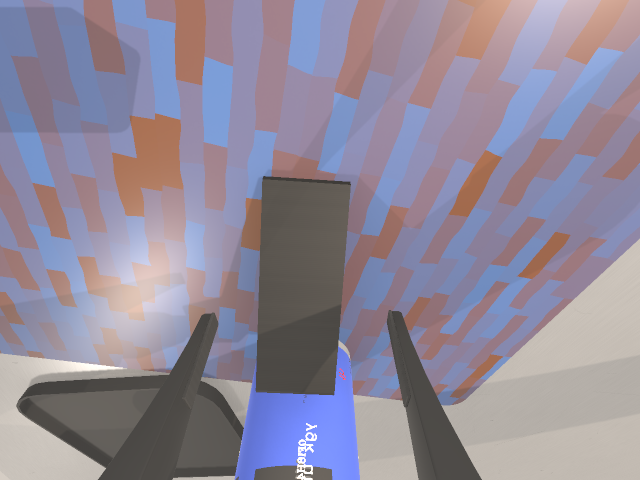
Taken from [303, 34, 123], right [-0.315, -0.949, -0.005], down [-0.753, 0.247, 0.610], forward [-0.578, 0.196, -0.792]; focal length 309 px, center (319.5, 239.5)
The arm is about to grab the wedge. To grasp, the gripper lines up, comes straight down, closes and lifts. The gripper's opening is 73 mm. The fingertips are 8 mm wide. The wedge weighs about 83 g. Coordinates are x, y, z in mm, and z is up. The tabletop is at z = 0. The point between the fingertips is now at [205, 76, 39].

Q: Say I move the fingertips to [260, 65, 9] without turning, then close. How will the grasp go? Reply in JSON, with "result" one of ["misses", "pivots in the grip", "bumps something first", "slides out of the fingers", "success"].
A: {"result": "misses"}

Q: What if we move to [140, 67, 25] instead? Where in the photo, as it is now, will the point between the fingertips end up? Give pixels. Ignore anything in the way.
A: [356, 363]

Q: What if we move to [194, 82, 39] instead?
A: [296, 334]

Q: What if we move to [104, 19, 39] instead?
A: [453, 403]

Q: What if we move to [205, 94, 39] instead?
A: [261, 325]

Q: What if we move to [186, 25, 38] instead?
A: [427, 319]

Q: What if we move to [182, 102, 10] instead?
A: [274, 310]

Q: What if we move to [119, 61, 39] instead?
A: [377, 402]

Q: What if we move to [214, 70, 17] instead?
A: [309, 265]
